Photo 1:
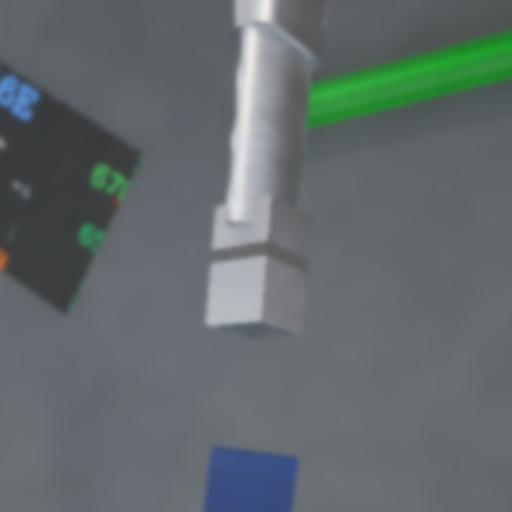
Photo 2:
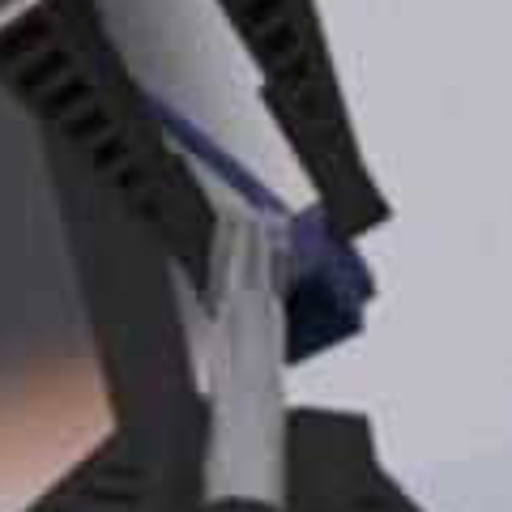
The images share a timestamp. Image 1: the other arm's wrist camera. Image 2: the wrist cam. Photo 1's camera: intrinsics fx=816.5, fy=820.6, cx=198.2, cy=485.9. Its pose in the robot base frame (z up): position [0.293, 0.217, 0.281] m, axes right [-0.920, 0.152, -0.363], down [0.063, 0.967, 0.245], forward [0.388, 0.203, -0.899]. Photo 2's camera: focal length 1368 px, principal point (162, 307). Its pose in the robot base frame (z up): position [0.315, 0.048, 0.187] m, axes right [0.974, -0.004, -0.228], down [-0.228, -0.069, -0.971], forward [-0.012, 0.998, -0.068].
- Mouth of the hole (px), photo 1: (255, 453)
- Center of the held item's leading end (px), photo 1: (254, 329)
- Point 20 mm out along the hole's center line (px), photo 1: (273, 318)
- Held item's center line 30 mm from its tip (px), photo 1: (274, 91)
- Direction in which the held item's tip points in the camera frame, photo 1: [-0.08, 1.00, 0.00]
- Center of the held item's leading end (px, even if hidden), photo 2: (248, 241)
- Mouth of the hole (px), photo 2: (305, 316)
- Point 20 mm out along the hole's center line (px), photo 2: (303, 379)
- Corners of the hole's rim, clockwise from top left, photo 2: (261, 304), (318, 276), (349, 328), (293, 356)
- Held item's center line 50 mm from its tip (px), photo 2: (242, 415)
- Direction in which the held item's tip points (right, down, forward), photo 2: [0.07, -0.36, 0.93]
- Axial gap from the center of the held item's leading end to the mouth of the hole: 14.6 mm
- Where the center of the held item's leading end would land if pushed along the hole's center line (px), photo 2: (254, 204)
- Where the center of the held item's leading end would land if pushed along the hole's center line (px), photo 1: (239, 445)

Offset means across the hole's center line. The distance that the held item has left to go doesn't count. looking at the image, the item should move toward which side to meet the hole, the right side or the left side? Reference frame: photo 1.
the right side

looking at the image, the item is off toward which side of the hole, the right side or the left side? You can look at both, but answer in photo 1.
the left side

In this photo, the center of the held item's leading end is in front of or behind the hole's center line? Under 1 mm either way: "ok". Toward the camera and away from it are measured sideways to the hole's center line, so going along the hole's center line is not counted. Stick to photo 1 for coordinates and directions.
In front
